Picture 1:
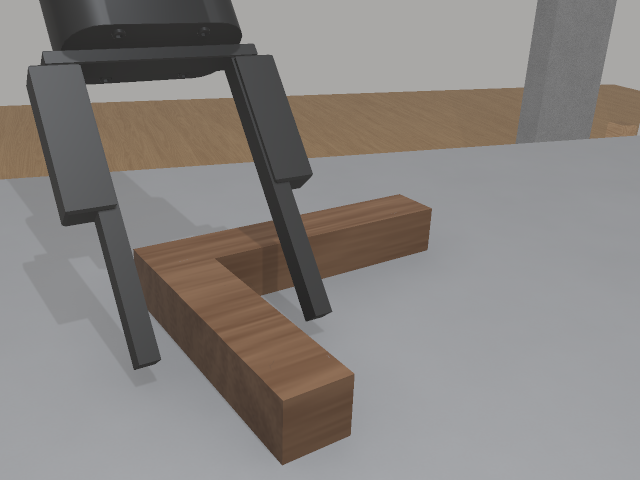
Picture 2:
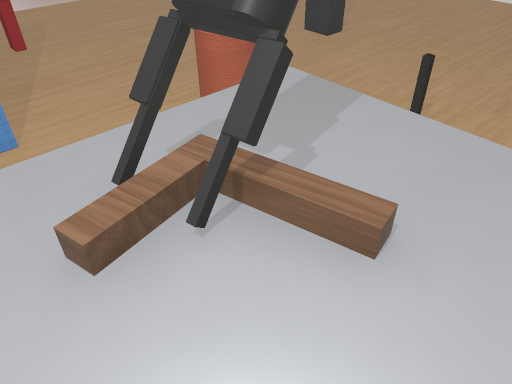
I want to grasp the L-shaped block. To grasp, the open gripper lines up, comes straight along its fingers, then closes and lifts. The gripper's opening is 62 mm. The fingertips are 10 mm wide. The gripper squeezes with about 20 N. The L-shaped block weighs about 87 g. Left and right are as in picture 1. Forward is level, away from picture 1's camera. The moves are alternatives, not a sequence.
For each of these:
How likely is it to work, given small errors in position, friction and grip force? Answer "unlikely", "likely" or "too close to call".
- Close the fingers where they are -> likely
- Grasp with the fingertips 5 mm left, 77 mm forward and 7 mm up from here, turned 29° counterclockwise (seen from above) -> unlikely
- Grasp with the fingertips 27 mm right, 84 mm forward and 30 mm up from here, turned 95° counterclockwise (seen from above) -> unlikely
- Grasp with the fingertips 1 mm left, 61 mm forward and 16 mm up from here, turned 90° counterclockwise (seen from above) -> too close to call
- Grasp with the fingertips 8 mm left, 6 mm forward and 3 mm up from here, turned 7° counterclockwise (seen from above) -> likely
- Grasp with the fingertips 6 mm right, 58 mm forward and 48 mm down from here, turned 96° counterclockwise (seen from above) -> unlikely
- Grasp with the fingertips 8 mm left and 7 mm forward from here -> likely
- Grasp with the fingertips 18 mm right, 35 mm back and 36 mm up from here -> unlikely
